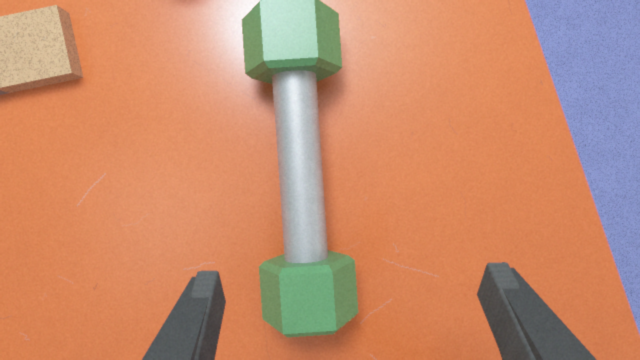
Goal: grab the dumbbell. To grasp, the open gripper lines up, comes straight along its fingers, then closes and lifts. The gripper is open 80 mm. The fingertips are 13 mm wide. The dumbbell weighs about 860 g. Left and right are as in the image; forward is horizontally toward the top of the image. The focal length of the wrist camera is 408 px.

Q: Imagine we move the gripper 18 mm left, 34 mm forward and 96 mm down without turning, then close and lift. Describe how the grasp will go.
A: It's held firmly, and lifts cleanly.

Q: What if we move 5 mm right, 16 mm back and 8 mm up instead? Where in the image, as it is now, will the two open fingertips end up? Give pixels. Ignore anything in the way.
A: (234, 347) and (508, 339)

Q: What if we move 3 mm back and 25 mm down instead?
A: (238, 276) and (454, 270)

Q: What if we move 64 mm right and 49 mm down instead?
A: (397, 254) and (582, 249)

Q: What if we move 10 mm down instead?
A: (230, 277) and (468, 270)
